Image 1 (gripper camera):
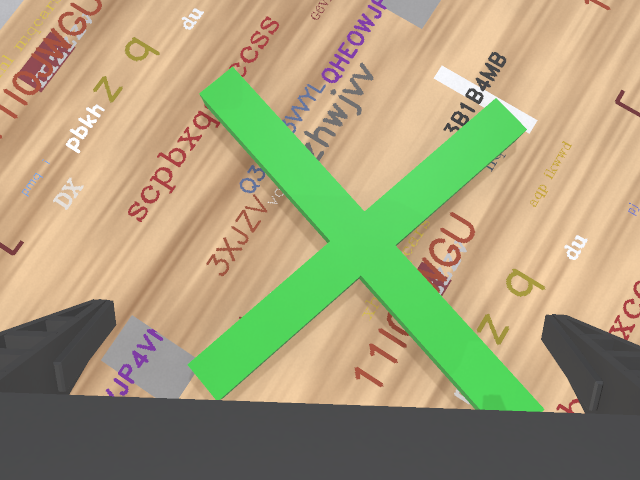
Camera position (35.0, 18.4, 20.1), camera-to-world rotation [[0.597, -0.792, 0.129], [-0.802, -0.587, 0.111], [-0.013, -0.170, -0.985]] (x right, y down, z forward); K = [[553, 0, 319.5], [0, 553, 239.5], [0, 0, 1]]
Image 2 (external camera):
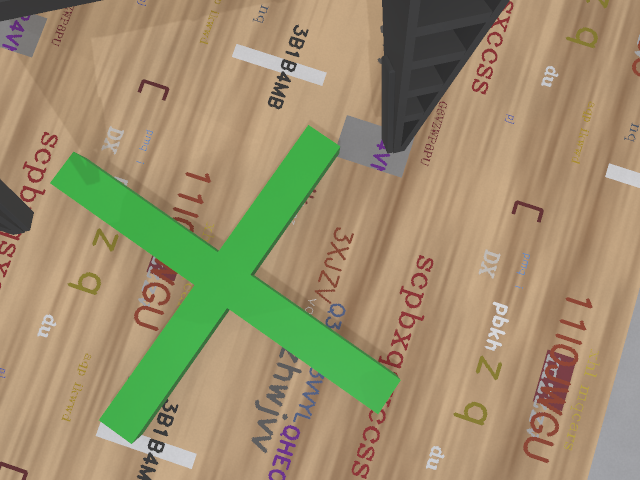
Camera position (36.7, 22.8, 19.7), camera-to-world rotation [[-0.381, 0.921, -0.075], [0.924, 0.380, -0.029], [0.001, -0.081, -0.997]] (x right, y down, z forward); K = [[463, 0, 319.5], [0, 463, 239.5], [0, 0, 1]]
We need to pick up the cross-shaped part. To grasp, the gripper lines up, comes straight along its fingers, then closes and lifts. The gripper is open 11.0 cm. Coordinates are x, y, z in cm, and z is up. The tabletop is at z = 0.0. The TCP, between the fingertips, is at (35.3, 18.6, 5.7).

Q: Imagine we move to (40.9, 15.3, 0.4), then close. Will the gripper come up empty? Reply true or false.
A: true

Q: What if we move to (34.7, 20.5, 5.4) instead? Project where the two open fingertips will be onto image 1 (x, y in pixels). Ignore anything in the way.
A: (50, 290) and (465, 303)

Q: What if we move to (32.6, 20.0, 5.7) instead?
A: (6, 363) and (437, 378)

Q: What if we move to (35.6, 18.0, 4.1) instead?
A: (160, 319) and (545, 332)

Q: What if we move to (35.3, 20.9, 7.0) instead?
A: (22, 253) and (483, 267)
